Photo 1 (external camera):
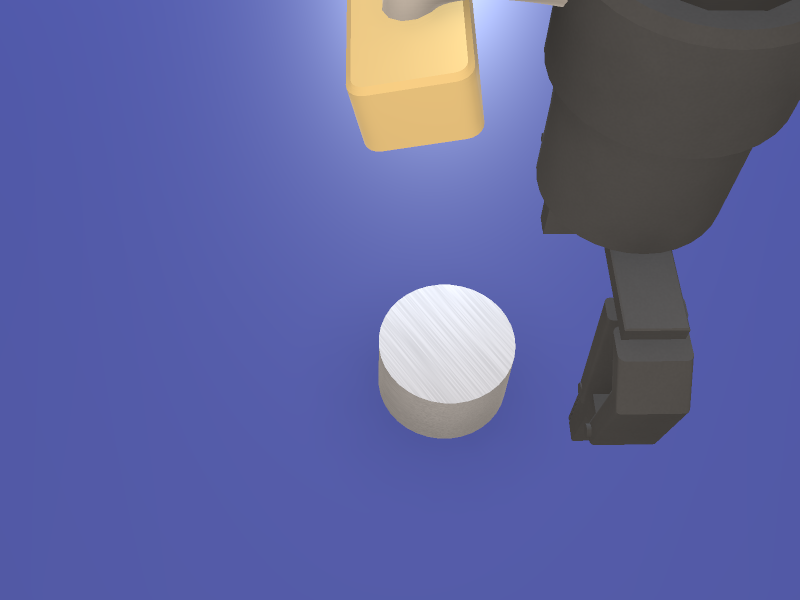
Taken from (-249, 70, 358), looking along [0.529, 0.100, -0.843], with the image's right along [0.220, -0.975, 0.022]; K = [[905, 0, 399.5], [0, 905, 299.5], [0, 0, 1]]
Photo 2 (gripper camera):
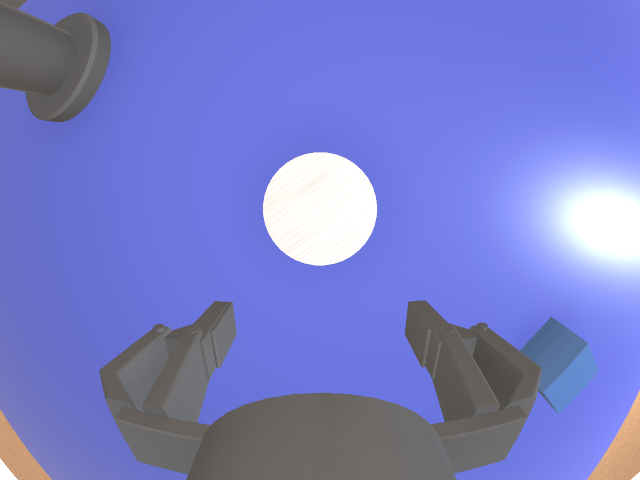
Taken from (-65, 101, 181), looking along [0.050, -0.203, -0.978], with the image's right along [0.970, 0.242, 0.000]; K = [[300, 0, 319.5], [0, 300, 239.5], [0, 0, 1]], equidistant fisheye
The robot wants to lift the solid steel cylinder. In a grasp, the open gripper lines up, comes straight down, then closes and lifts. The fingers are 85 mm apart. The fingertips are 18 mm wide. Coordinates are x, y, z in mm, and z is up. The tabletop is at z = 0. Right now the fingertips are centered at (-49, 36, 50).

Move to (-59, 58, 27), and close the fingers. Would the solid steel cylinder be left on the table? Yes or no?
Yes
